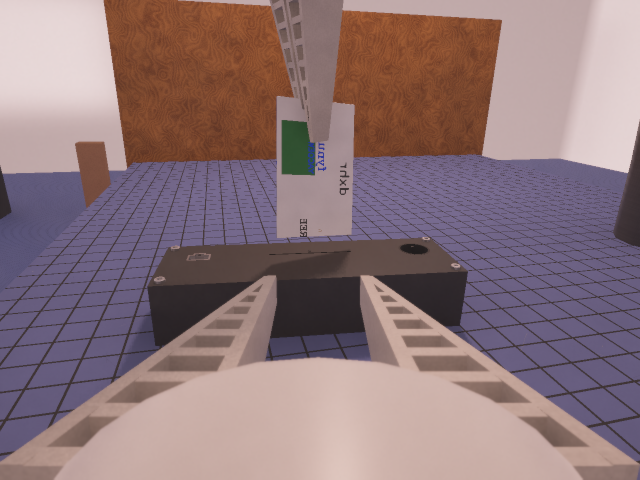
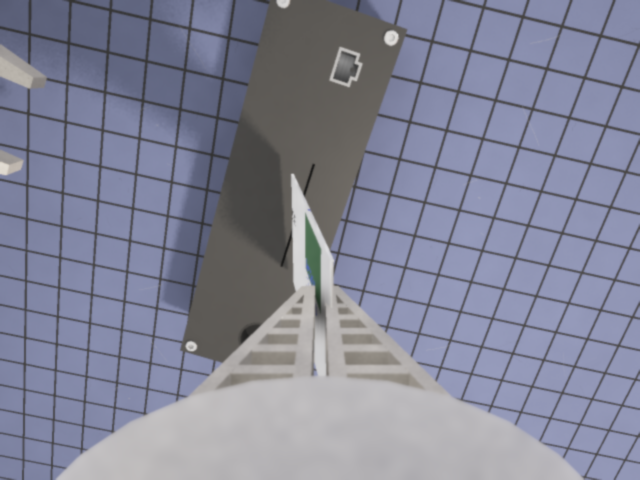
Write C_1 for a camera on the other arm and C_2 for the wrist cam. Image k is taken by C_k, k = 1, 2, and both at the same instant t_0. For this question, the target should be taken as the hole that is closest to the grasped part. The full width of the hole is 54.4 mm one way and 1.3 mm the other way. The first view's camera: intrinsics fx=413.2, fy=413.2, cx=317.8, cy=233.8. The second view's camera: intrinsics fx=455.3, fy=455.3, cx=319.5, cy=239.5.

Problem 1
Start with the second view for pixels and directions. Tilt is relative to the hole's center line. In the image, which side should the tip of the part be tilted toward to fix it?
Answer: Right
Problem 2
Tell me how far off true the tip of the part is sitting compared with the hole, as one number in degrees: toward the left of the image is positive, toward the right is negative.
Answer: 13°
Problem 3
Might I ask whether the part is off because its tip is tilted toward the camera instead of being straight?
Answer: Yes
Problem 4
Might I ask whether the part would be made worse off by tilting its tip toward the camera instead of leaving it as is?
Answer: Yes
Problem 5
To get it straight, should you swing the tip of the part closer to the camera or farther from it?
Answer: farther
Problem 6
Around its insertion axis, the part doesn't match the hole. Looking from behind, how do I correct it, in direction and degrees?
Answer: Clockwise by 18°
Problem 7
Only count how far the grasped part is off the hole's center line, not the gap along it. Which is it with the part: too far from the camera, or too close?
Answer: Too far from the camera, 3.4 mm.
